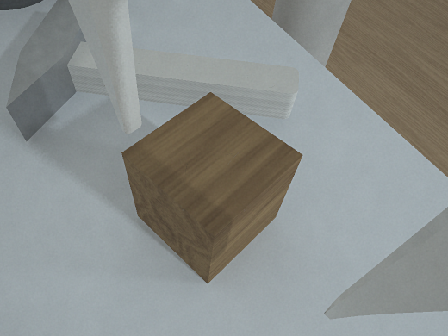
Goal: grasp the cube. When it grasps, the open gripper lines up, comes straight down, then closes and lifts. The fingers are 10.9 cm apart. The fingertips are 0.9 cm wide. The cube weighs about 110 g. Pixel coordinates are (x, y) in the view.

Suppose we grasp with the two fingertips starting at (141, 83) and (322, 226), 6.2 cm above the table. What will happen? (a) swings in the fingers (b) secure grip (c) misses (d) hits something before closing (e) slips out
c
